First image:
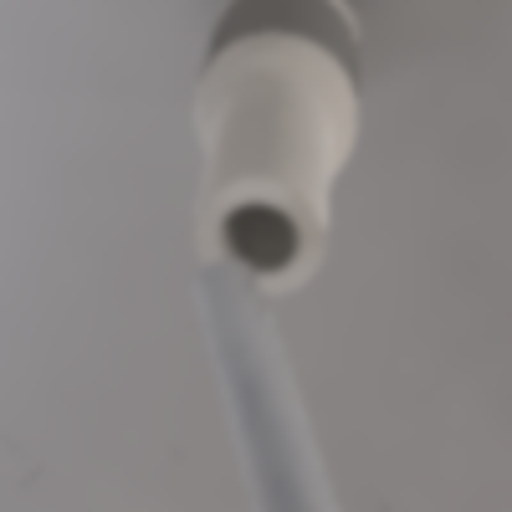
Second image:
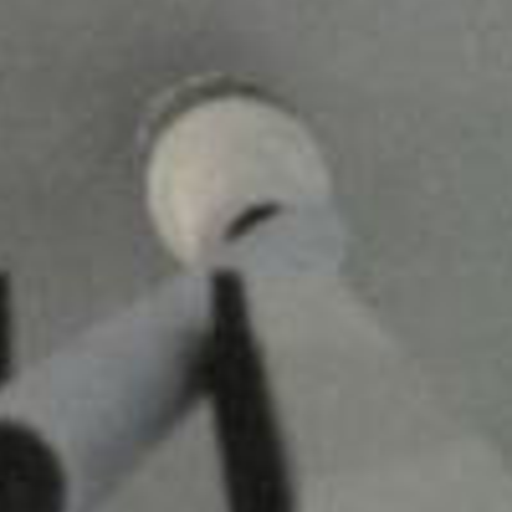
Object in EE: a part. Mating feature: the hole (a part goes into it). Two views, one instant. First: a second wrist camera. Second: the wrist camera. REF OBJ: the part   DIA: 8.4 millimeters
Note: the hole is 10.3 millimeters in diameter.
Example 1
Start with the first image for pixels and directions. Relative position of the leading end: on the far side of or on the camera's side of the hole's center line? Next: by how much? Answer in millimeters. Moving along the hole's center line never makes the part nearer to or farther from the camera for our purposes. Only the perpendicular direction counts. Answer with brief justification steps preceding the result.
The first image: leading end at (226, 287), hole at (259, 239)
The second image: leading end at (309, 238), hole at (268, 247)
Let g be the gap along the axis, d the offset away from the first image's camera, and s the offset to the right in the first image
s ≈ -3.1 mm
In the first image it looks 6.4 mm out along the axis: 0.48 g + 0.88 d + 0.02 s = 6.4
In the second image it looks 1.2 mm out along the axis: 0.23 g - 0.76 d - 0.61 s = 1.2
Solving: g = 7.6 mm, d = 3.2 mm
Answer: far side, 3.2 mm

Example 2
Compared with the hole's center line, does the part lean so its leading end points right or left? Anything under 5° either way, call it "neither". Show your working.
Leading end at (226, 287)
30 mm back along its center line: (275, 444)
If it were straight, that would be at (202, 429)
The difference has a component of 74.6 px right
At about 9.31 px/mm, that's 74.6 / 9.31 = 8.0 mm
Its rear end leans asin(8.0 / 30) = 15° that way, so its leading end points left
Answer: left

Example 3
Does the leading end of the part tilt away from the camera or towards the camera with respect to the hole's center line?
towards

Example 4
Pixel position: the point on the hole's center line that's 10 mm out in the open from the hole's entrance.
(253, 279)

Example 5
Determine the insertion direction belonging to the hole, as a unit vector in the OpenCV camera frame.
[-0.01, -0.63, 0.78]

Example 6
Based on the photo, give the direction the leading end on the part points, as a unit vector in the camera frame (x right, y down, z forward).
[-0.27, -0.68, 0.68]

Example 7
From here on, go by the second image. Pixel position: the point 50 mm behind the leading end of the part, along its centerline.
(236, 297)

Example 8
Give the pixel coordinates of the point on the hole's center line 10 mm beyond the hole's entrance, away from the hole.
(279, 266)

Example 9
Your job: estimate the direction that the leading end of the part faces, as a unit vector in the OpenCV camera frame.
[0.25, 0.05, 0.97]

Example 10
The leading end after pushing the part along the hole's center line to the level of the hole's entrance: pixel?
(300, 224)

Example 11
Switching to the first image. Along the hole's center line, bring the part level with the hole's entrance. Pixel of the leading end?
(231, 257)

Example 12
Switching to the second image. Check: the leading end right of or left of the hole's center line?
right

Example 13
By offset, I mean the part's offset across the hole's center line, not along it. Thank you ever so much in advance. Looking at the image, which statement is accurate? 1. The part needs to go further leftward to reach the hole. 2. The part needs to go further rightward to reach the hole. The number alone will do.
1
